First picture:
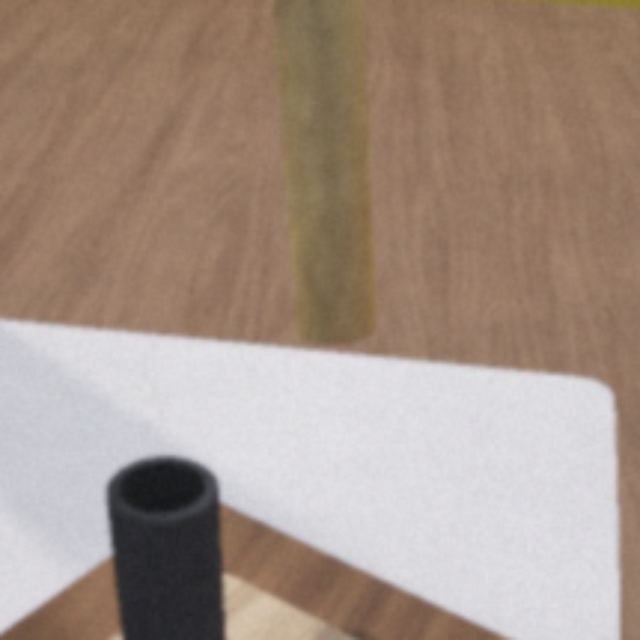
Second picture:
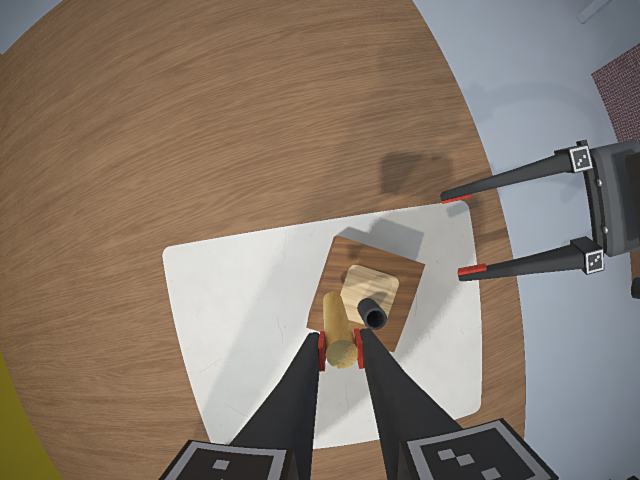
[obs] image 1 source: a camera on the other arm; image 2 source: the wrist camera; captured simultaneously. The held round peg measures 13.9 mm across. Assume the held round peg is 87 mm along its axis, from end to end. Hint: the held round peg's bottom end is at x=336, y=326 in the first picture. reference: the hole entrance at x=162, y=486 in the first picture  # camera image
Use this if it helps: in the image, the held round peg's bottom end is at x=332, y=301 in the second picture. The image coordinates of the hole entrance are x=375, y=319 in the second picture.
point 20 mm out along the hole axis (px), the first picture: x=154, y=380
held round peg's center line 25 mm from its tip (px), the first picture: x=328, y=190
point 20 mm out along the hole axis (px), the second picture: x=380, y=326
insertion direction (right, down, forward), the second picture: [0.00, 0.01, 1.00]
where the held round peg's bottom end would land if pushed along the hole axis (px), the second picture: x=331, y=297
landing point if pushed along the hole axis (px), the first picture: x=335, y=401
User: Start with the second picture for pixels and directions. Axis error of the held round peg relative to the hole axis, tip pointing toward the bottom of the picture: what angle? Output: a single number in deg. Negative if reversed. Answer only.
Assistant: -4.2
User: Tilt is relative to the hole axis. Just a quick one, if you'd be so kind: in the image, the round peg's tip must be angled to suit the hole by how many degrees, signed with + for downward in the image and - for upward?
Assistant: +4.2°
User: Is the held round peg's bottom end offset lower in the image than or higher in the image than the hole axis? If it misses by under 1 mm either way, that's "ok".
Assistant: higher
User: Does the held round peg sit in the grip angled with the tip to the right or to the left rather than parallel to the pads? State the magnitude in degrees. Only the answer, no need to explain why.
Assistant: 2.5° left
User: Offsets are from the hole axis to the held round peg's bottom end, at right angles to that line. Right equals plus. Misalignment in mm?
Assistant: -34.1 mm
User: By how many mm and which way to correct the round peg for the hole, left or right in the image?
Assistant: 34.1 mm right
